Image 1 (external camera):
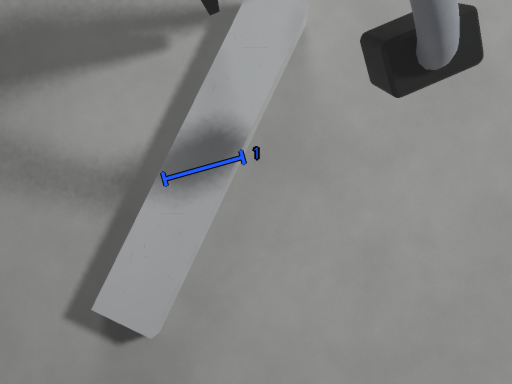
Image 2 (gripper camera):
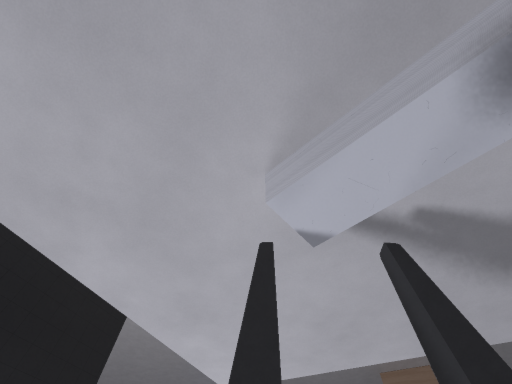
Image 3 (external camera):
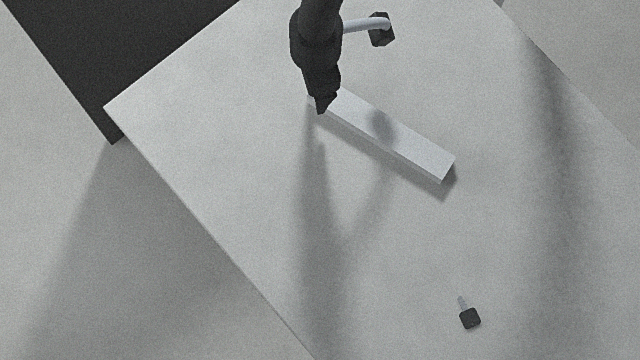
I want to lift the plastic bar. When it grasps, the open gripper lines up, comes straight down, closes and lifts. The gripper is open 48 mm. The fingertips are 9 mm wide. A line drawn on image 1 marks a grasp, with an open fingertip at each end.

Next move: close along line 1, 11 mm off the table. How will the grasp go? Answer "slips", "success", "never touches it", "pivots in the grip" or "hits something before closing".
hits something before closing
